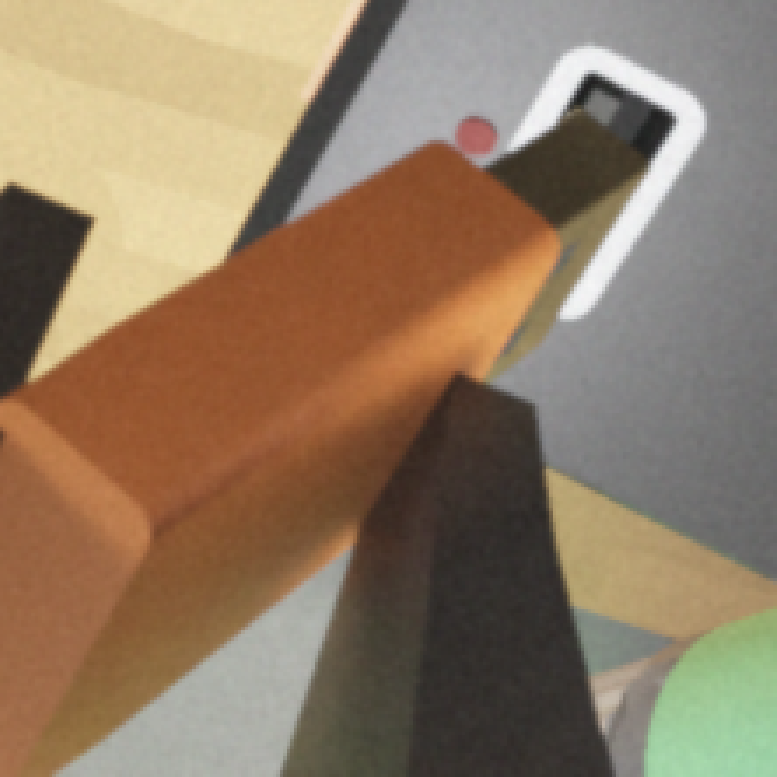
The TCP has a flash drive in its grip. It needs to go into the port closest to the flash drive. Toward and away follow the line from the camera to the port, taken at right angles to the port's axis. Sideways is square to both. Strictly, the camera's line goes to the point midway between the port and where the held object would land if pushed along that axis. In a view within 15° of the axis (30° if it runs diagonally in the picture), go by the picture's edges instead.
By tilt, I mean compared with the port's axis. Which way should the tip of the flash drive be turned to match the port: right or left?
Left
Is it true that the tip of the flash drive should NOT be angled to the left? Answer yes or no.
no
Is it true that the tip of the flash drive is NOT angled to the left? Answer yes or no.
yes
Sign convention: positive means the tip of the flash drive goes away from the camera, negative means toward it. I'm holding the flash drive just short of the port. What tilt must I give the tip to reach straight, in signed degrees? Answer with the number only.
-4
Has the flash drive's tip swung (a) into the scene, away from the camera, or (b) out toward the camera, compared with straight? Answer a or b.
a
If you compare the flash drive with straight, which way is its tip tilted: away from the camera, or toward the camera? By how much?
Away from the camera, 4 degrees
